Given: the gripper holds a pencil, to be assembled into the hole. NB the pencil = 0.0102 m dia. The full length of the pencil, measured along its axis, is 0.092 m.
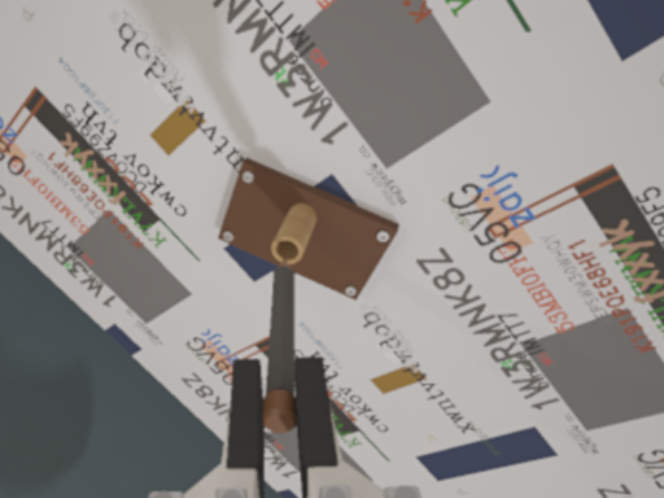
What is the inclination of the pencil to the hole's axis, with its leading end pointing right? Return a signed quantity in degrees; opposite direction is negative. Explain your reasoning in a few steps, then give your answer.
Leading end at (284, 259)
50 mm back along its center line: (282, 330)
If it were straight, that would be at (251, 332)
The difference has a component of 26.9 px right
At about 2.76 px/mm, that's 26.9 / 2.76 = 9.7 mm
Its tail end leans asin(9.7 / 50) = 11° that way, so its leading end points left
Final answer: -11
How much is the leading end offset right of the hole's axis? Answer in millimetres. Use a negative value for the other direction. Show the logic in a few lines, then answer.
Leading end at (284, 259), hole at (287, 250)
Gap along the axis ≈ 6.3 mm
Pushed straight in, it lands at (287, 252)
Its miss has a component of 1.4 px right
Scale that way ≈ 2.18 px/mm
Offset = 1.4 / 2.18 = 0.6 mm
Final answer: 0.6
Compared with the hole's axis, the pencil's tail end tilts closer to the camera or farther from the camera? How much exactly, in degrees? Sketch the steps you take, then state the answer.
Leading end at (284, 259)
50 mm back along its center line: (282, 330)
If it were straight, that would be at (251, 332)
The difference has a component of 12.1 px closer to the camera
At about 1.99 px/mm, that's 12.1 / 1.99 = 6.1 mm
Its tail end leans asin(6.1 / 50) = 7° that way, so its leading end points farther from the camera
Final answer: 7° closer
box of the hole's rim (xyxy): [275, 240, 298, 260]
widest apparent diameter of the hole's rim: 24 px
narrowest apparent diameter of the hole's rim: 19 px
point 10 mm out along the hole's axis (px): (281, 262)
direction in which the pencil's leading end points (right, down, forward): [0.06, -0.50, 0.86]
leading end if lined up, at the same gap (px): (283, 257)
